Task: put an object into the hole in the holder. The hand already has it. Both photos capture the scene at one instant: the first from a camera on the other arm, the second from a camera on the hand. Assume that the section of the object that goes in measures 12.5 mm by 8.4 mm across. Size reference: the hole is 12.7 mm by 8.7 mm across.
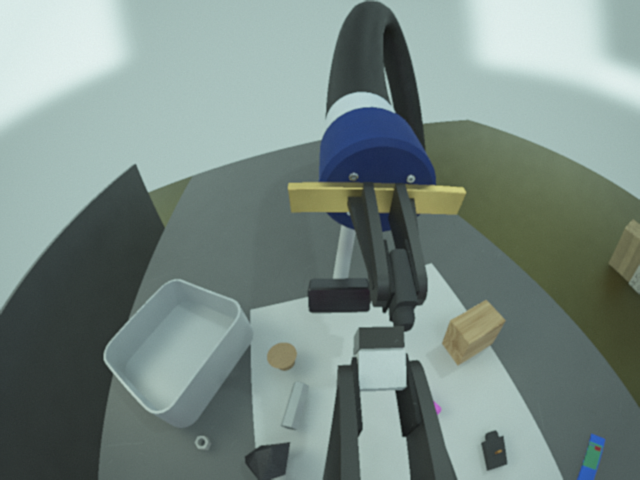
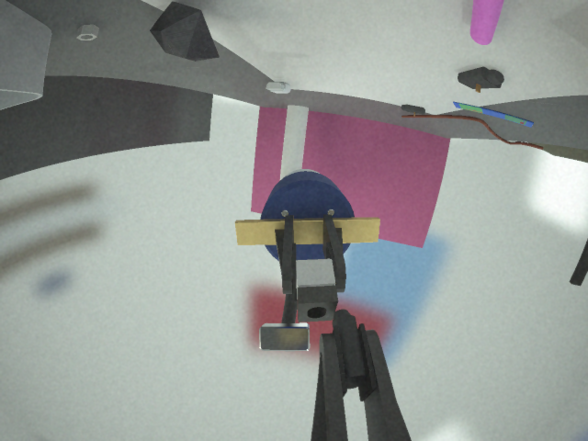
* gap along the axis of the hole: 0.9 mm
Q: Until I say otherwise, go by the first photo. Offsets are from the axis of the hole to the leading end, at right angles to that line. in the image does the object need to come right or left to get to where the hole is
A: left
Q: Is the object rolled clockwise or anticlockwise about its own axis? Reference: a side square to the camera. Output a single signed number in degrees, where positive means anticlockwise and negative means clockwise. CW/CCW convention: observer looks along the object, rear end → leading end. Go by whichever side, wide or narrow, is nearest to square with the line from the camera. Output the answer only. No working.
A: +17
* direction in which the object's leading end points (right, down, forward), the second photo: [-0.02, -0.57, 0.82]
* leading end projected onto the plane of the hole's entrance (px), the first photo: (404, 330)
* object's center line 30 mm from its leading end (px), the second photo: (351, 373)
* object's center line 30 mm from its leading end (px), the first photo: (396, 268)
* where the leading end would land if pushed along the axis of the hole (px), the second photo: (340, 313)
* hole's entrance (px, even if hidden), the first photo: (376, 332)
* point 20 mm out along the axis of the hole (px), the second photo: (320, 354)
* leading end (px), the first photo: (404, 328)
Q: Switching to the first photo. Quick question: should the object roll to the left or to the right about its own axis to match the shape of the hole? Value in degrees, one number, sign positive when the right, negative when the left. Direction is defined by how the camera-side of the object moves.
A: 0
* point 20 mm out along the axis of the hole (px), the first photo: (374, 287)
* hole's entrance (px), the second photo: (316, 312)
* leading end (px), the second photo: (340, 315)
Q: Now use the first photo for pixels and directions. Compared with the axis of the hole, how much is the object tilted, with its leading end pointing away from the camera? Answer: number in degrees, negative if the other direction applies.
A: -9
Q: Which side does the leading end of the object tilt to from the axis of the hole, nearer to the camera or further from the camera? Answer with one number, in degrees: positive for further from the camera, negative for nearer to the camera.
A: -9
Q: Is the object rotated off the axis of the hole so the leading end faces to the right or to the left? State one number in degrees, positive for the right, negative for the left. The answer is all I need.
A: +2
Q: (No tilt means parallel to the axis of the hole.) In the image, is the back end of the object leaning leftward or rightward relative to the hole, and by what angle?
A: Leftward, 2°
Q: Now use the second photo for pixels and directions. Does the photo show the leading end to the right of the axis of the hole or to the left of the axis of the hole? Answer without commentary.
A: right
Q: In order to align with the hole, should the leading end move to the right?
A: no
